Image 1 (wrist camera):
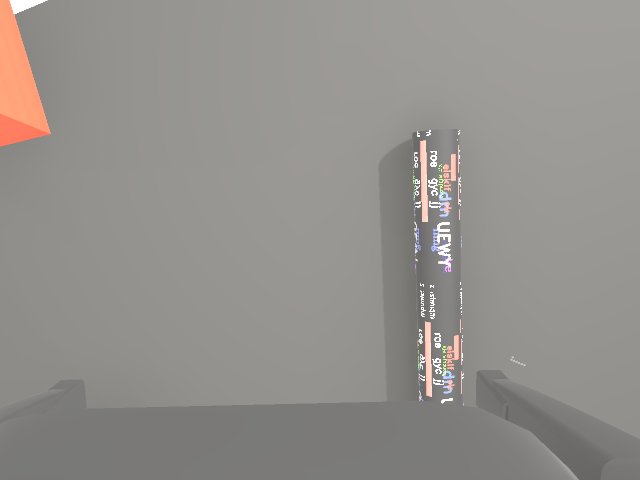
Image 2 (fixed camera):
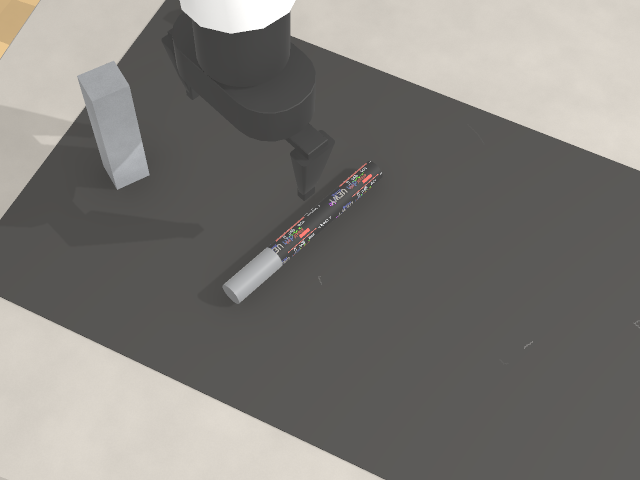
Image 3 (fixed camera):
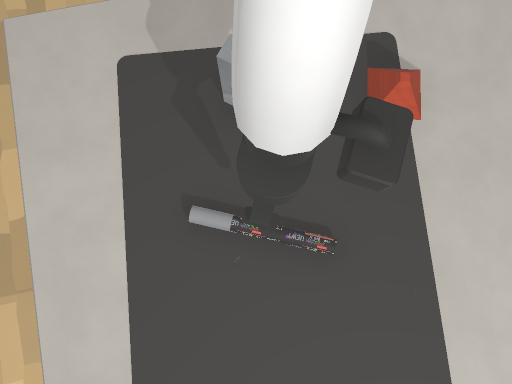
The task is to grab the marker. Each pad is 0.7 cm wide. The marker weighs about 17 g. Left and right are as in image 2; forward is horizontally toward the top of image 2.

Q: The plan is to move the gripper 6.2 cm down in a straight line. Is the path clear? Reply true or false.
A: false
